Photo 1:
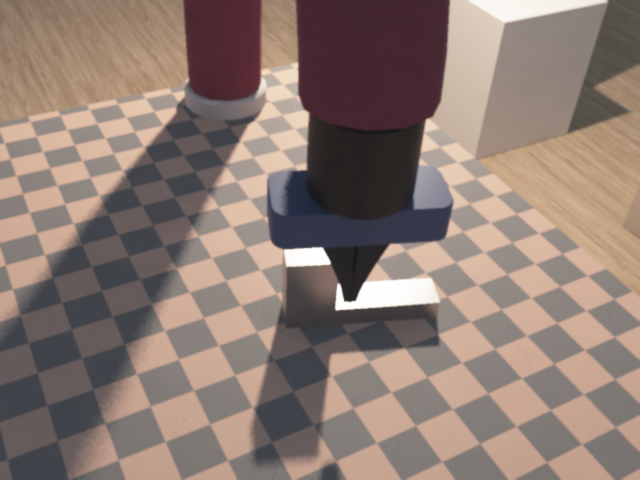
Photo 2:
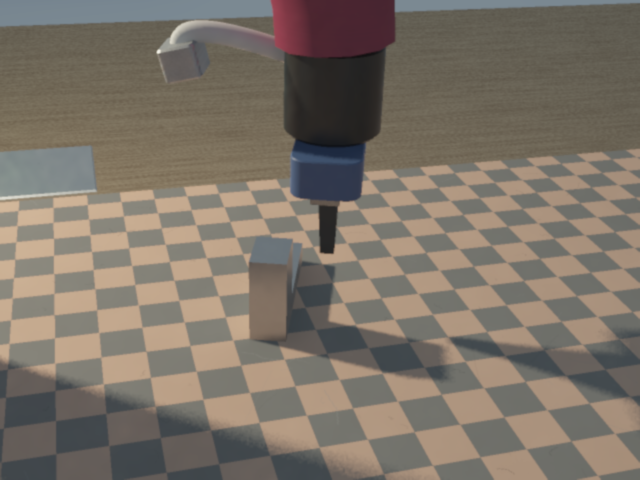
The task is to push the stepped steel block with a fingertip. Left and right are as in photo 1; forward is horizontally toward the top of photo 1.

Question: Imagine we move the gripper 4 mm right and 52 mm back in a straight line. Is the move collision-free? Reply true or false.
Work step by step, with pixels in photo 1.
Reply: Path of the gripper's tip: (348, 297) to (357, 356)
Height above the table: 54 mm to 54 mm
Nothing is in the way.
Answer: true
